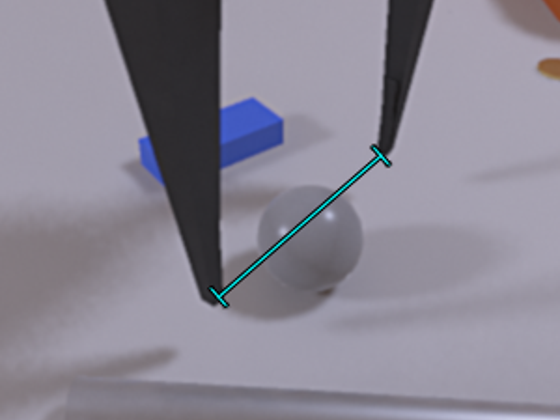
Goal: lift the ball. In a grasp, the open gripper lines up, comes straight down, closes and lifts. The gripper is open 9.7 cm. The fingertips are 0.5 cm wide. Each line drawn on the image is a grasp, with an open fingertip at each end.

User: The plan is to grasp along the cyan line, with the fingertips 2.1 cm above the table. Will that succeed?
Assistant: Yes.
